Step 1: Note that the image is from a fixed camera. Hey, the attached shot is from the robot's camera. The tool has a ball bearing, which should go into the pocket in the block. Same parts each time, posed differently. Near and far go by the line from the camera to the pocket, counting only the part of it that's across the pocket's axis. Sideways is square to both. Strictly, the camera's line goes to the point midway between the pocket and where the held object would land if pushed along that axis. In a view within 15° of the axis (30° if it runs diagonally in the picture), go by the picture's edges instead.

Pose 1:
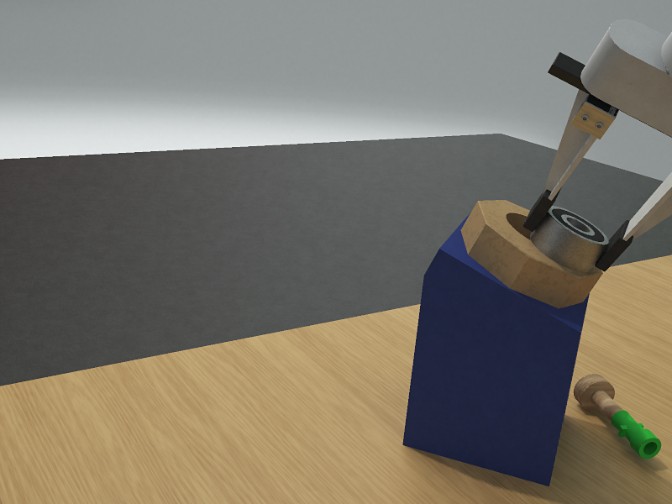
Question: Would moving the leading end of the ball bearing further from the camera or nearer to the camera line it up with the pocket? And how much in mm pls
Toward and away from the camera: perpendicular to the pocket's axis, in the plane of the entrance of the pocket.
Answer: 12.0 mm further

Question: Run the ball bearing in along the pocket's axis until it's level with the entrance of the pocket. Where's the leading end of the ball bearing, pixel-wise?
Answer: (559, 252)

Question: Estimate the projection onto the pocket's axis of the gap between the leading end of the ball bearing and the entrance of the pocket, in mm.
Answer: 0.2

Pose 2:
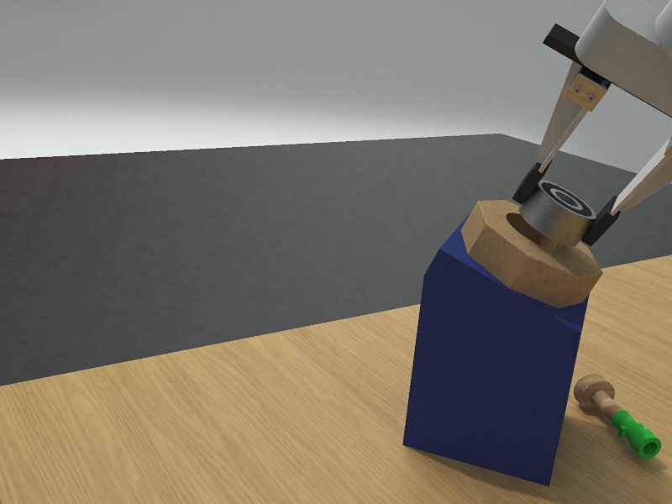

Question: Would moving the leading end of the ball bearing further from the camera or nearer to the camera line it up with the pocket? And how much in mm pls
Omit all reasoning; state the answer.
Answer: 5.5 mm further

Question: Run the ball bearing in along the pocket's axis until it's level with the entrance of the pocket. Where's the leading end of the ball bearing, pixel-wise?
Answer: (540, 237)

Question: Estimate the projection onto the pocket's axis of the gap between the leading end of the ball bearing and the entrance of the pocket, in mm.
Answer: 8.6

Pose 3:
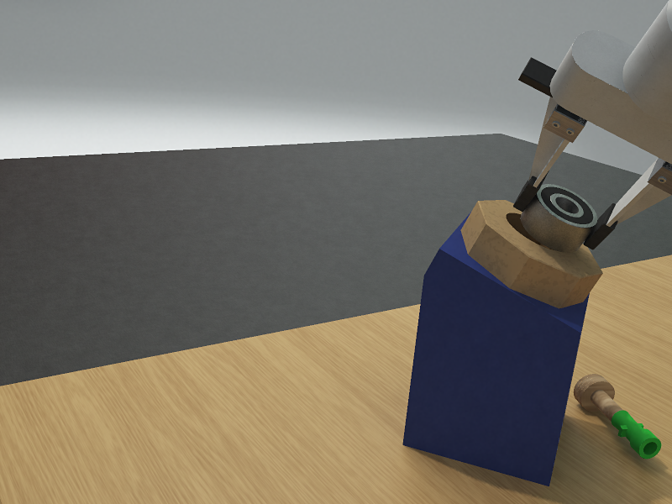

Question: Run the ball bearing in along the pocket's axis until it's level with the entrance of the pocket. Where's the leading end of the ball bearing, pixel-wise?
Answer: (546, 236)

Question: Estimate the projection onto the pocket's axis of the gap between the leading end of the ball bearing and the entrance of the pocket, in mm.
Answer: 5.0

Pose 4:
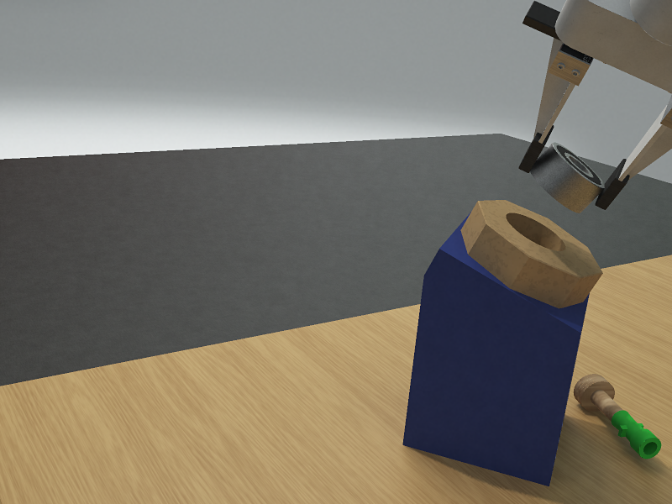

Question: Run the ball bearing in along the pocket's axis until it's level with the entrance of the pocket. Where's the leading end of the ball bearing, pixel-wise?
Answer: (531, 228)

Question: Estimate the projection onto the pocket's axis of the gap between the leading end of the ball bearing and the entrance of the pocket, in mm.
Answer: 29.4

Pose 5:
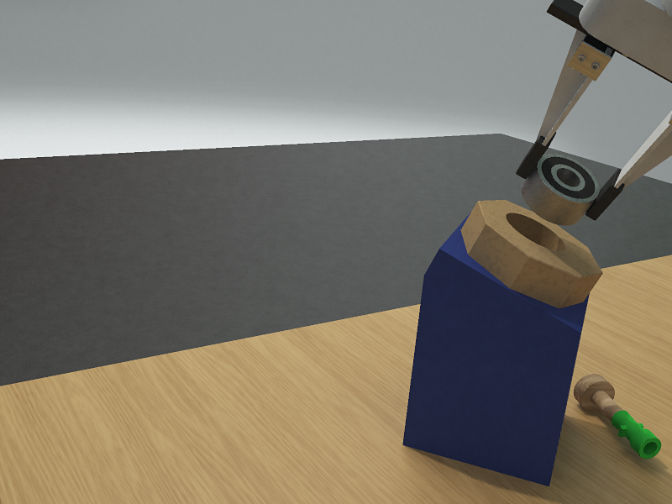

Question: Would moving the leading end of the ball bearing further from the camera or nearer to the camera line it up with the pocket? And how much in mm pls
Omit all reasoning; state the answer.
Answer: 2.3 mm nearer

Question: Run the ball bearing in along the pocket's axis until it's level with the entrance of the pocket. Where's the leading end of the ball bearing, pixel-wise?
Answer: (533, 229)

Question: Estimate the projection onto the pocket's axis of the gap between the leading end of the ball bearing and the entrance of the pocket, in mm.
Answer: 21.8

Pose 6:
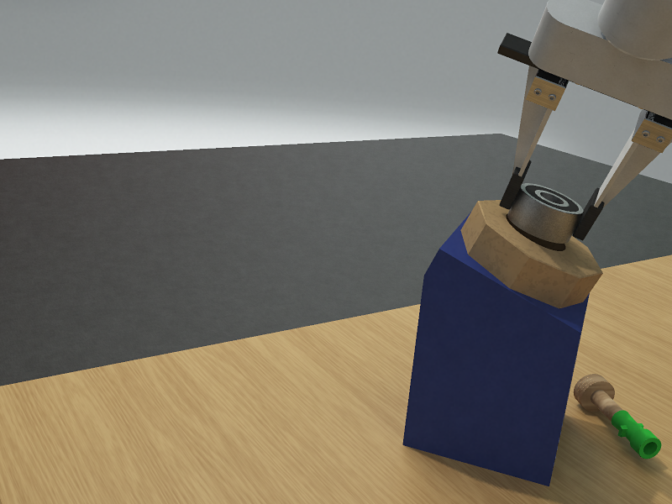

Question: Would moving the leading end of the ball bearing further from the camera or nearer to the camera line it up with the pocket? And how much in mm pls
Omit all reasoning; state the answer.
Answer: 3.2 mm nearer

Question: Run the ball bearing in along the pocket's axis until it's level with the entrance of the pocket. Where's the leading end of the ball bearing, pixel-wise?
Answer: (536, 230)

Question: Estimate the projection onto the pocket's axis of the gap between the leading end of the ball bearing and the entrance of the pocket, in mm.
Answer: 2.5

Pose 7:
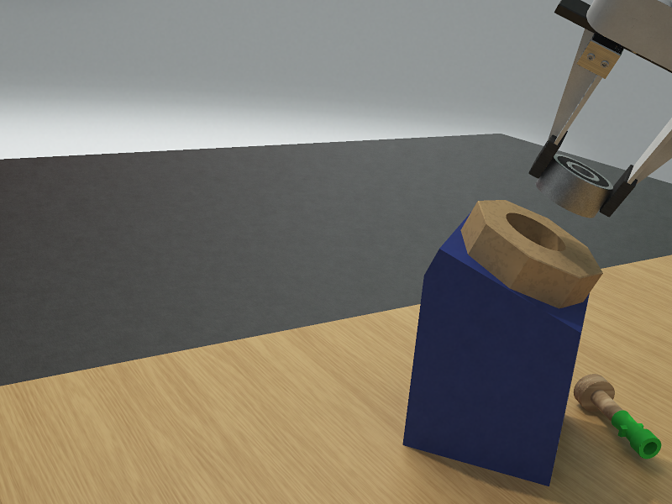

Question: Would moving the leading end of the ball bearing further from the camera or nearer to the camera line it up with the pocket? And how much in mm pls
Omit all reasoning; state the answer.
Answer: 7.0 mm nearer

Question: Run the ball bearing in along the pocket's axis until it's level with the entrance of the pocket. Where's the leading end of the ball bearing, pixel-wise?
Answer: (544, 232)

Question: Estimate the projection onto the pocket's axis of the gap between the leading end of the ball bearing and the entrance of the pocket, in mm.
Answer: 25.5

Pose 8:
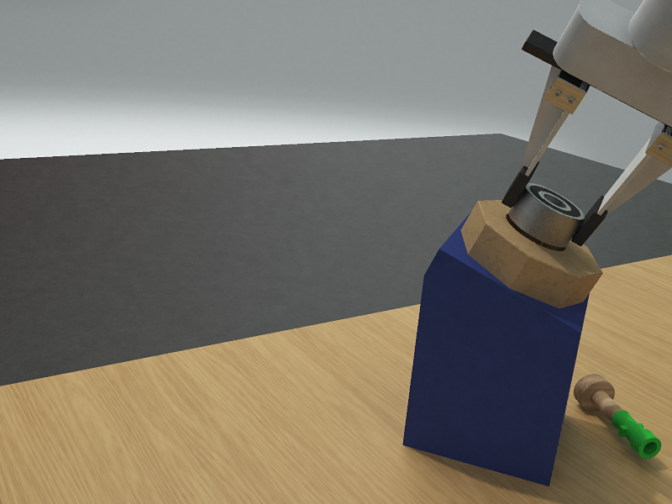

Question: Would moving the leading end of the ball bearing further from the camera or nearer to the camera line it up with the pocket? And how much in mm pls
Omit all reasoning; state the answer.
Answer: 0.0 mm

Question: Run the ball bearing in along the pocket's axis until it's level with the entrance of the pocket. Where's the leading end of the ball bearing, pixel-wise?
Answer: (535, 231)

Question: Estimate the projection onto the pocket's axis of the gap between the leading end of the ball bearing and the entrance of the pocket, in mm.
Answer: 2.6
